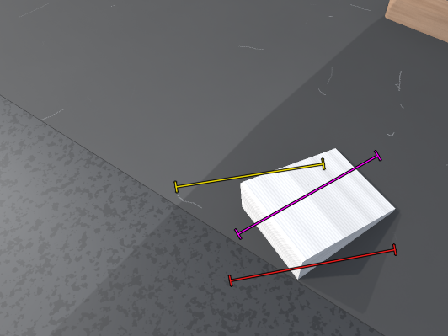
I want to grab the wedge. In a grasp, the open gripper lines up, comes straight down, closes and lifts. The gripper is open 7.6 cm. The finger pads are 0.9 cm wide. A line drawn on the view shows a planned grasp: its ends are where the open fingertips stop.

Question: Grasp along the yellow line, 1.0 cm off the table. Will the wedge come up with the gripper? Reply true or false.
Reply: false
